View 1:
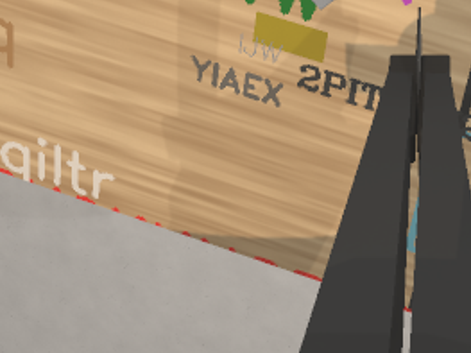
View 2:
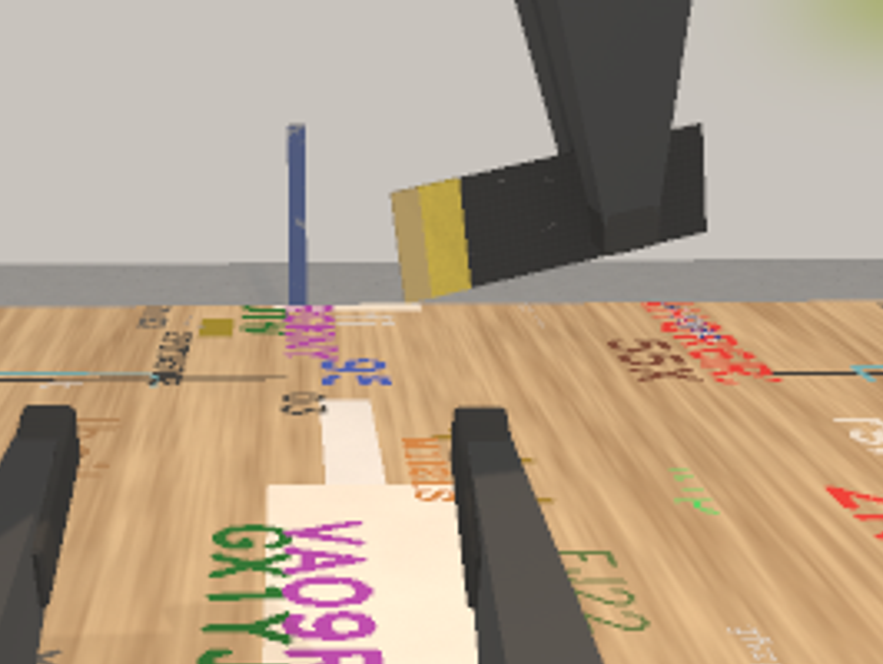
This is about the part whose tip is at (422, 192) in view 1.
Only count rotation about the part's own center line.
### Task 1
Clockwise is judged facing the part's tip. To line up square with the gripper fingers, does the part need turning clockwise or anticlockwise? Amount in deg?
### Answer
0°
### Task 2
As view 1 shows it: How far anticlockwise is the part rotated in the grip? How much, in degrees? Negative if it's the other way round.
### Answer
0
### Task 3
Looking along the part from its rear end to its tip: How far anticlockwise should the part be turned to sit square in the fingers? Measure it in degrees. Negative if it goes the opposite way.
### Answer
0
